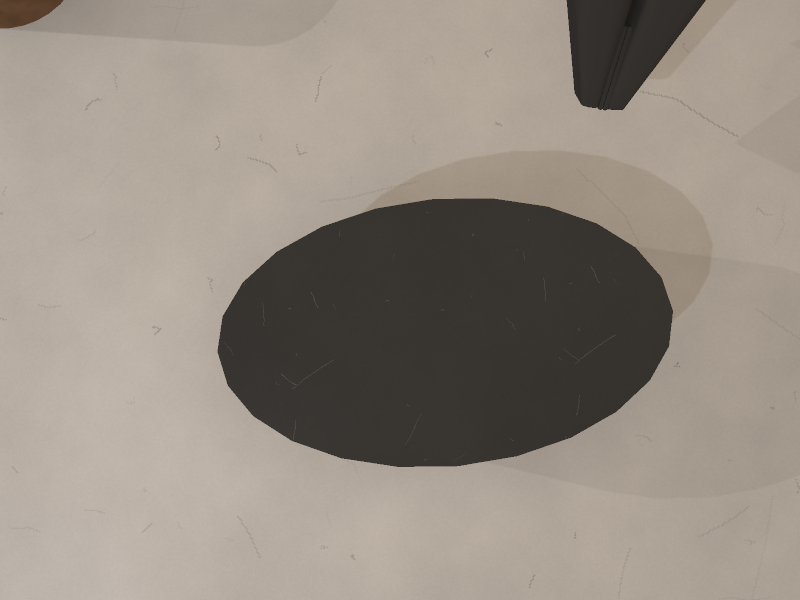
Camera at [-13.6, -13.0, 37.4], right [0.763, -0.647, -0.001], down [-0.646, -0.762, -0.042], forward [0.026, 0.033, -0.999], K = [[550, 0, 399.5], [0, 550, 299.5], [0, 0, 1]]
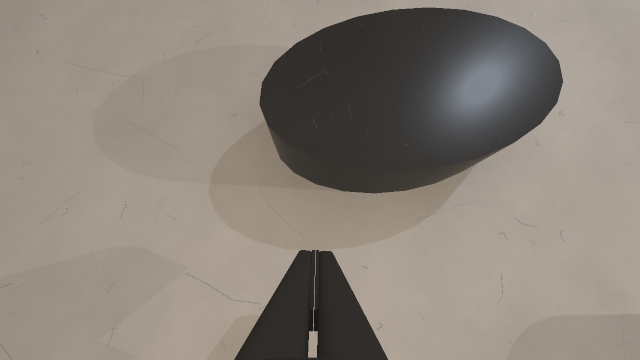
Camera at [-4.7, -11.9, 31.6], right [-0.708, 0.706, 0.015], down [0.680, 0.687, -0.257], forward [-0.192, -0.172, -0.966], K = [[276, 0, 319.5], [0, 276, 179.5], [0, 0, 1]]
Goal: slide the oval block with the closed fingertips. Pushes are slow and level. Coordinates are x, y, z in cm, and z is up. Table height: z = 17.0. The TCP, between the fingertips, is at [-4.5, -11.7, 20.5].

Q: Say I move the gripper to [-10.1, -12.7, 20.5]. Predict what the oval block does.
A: It slides along with almost no turn.
